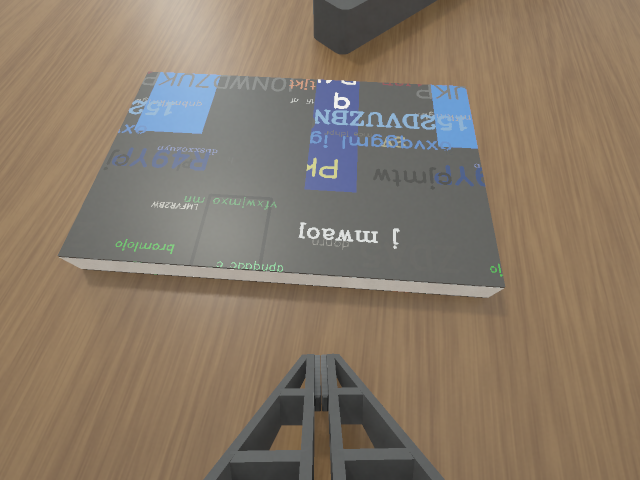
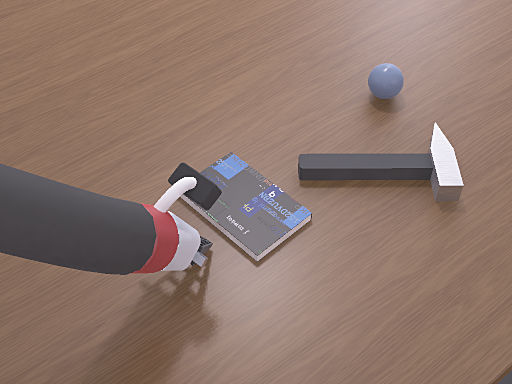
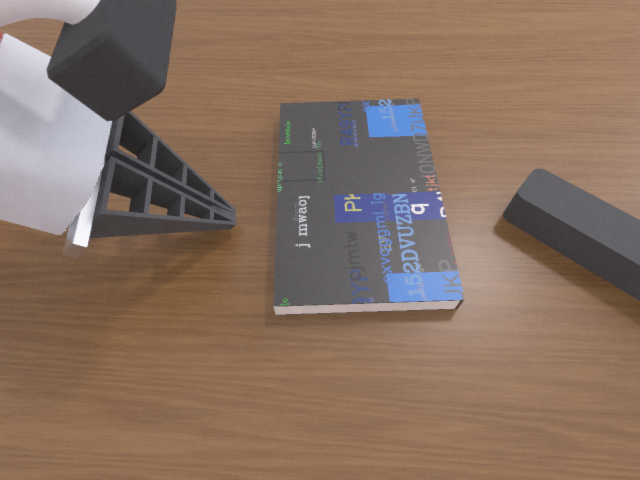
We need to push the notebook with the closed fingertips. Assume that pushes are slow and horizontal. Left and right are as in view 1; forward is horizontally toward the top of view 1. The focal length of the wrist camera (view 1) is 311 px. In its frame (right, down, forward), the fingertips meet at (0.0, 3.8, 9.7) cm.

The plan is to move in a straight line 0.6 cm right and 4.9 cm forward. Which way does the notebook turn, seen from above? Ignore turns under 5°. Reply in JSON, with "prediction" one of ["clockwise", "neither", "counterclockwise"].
{"prediction": "counterclockwise"}

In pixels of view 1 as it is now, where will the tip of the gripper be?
(335, 224)

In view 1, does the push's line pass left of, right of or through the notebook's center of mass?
Right of it
